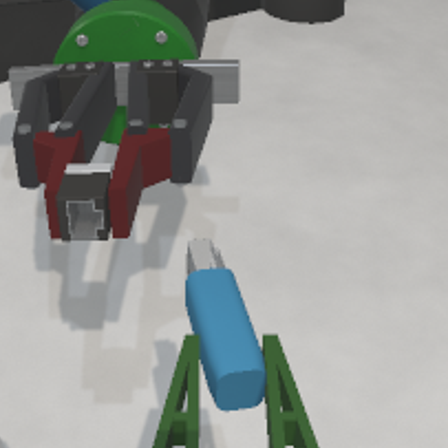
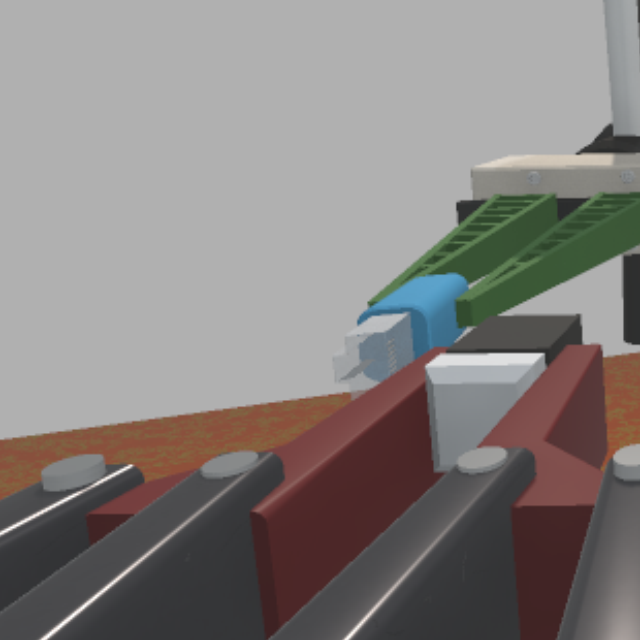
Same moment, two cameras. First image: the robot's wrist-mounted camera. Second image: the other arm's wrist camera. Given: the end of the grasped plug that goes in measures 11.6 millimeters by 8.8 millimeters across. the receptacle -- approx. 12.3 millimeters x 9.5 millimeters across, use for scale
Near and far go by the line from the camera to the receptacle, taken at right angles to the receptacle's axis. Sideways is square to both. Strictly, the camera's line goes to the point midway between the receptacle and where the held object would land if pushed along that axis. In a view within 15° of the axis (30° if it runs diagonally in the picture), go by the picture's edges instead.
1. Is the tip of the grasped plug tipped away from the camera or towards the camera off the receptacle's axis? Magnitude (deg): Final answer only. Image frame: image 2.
11.2° towards
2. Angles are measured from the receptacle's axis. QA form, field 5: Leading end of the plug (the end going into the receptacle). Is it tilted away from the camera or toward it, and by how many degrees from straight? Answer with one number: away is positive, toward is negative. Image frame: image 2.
-11.2°
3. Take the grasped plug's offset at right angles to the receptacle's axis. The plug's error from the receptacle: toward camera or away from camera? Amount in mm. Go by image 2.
Away from camera, 30.0 mm.
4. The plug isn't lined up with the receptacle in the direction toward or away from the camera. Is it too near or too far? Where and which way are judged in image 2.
Too far
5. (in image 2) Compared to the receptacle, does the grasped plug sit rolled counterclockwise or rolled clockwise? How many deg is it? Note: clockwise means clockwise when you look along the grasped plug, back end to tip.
1.5° clockwise
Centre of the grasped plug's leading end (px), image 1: (198, 255)
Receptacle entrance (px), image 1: (82, 220)
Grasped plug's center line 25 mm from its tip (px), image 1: (216, 313)
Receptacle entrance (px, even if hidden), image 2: (539, 359)
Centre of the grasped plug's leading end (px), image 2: (368, 366)
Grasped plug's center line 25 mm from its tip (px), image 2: (409, 330)
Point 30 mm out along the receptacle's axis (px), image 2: (591, 304)
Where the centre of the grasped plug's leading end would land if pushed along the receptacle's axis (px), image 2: (327, 393)
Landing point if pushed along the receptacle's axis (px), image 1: (198, 233)
